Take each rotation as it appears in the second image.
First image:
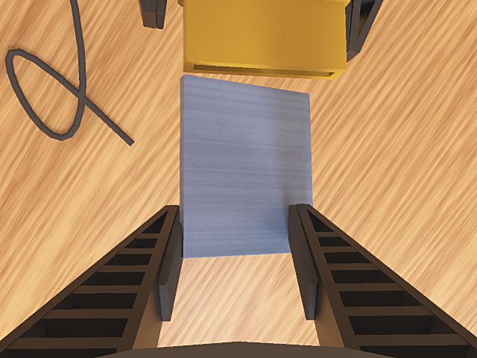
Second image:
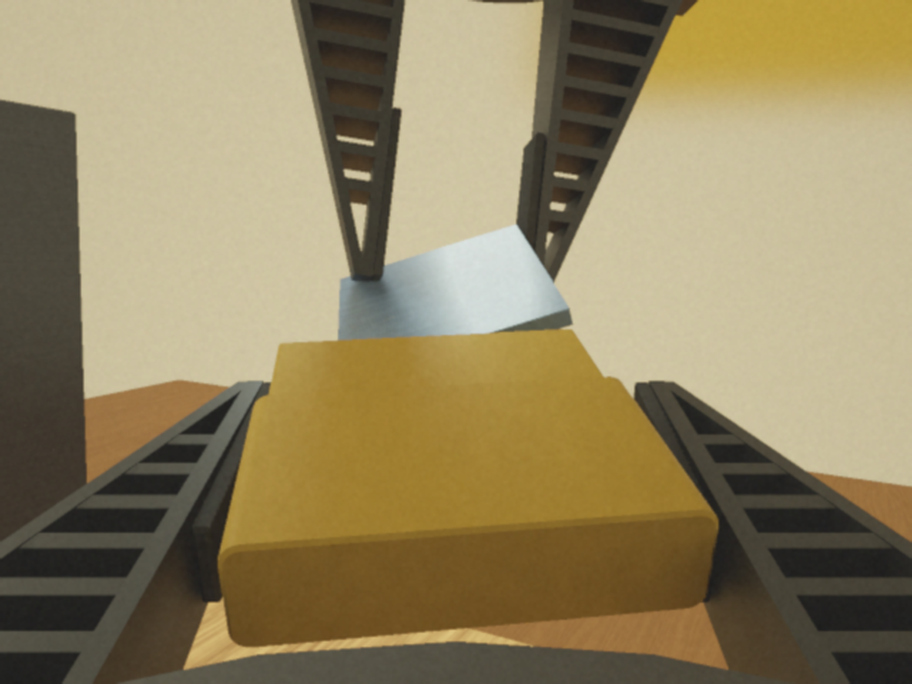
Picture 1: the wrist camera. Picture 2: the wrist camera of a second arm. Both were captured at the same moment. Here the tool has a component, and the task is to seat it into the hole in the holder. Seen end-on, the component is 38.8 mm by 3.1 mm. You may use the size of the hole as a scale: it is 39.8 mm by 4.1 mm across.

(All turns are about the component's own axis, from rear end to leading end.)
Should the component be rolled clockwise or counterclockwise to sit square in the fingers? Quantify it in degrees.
Clockwise, 26 degrees
